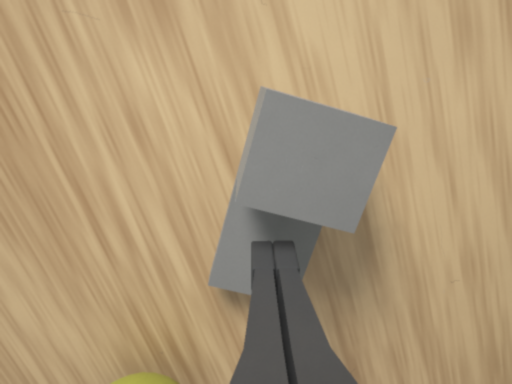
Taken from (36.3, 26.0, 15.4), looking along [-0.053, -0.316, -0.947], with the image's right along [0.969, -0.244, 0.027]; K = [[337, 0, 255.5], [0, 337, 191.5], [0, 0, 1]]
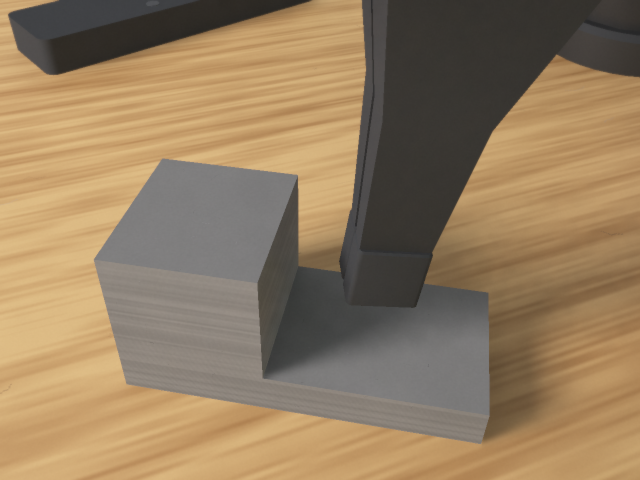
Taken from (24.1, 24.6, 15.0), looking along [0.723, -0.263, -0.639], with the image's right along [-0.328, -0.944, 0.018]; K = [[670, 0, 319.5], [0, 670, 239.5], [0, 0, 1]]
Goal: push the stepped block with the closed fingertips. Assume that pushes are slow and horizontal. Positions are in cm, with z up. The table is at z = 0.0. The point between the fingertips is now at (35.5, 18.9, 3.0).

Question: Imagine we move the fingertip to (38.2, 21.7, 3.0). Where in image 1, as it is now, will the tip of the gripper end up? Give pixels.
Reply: (322, 181)

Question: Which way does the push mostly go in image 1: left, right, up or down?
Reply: up

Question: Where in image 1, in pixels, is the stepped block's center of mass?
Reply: (290, 180)

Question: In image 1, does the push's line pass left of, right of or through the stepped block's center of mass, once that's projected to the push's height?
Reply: Right of it

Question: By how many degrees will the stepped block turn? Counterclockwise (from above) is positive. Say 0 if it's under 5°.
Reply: 16
